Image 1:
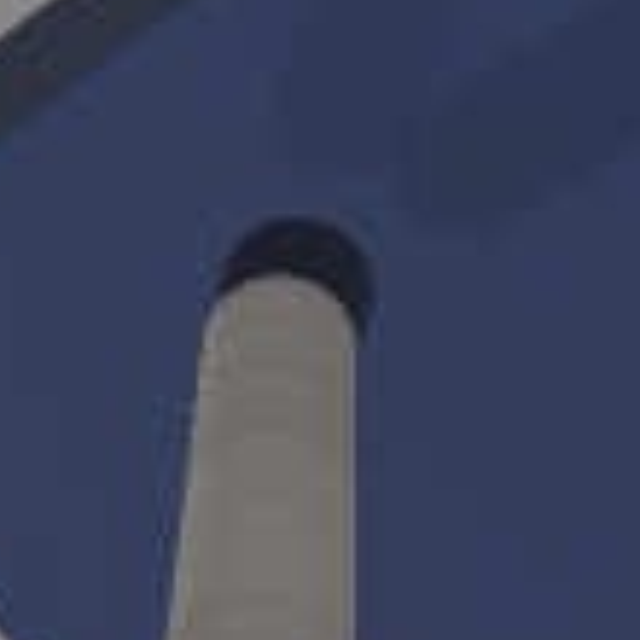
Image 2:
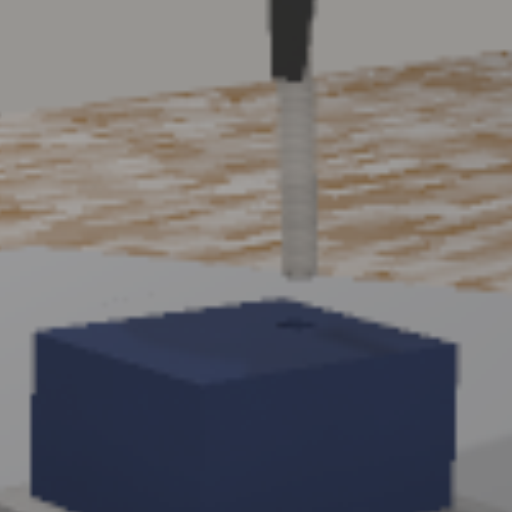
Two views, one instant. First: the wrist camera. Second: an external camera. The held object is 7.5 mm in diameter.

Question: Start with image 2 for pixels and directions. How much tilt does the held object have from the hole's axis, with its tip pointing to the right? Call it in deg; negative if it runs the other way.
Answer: +3

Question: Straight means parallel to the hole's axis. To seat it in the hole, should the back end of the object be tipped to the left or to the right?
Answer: right

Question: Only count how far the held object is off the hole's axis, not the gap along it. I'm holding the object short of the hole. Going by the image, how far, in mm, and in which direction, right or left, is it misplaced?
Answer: 0.7 mm, right

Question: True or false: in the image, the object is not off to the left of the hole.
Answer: True
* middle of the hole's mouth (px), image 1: (296, 292)
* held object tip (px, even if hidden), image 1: (280, 339)
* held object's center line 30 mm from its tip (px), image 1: (263, 608)
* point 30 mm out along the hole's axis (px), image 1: (284, 498)
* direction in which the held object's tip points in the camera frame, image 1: [-0.02, -0.37, 0.93]
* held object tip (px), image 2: (300, 277)
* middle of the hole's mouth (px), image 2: (296, 324)
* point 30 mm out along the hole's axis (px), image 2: (300, 181)
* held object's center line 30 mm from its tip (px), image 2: (296, 133)
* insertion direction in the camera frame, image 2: [-0.04, 1.00, 0.06]
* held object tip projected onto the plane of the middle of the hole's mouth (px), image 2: (299, 324)
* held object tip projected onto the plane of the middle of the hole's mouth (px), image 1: (284, 280)
